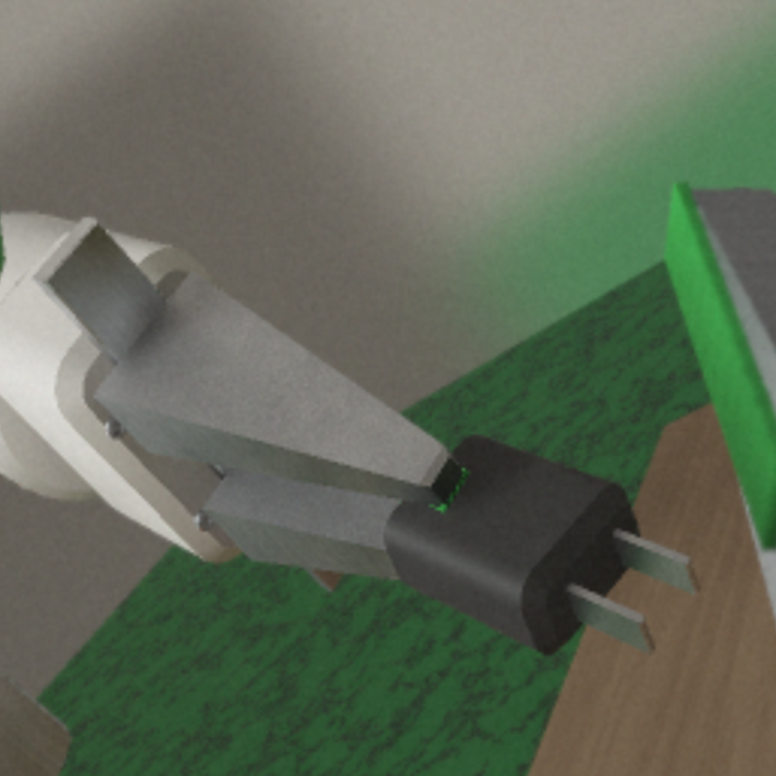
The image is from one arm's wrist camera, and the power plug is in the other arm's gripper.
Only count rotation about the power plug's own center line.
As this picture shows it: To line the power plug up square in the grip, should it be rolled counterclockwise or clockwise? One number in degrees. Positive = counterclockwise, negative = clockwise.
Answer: 15.6
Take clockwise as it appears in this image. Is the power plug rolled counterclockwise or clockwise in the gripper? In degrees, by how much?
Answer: Clockwise, 15.6°
